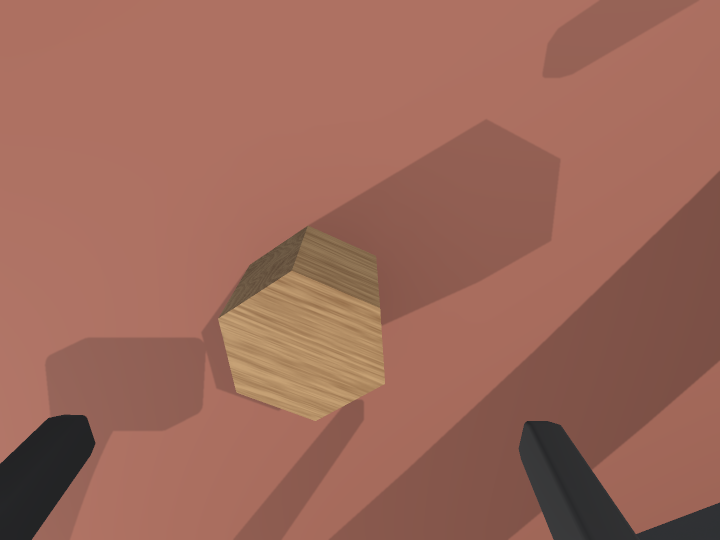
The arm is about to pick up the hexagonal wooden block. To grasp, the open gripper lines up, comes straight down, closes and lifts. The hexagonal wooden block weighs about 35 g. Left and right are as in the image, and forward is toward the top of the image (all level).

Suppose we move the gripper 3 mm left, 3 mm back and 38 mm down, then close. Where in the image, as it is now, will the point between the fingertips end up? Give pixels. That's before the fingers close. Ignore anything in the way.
(311, 339)

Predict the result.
It's held firmly, and lifts cleanly.

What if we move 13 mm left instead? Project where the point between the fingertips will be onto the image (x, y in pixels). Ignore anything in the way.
(239, 433)

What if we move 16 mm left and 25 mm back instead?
(238, 516)

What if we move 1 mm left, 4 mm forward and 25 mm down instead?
(313, 344)

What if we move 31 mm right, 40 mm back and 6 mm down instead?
(441, 535)
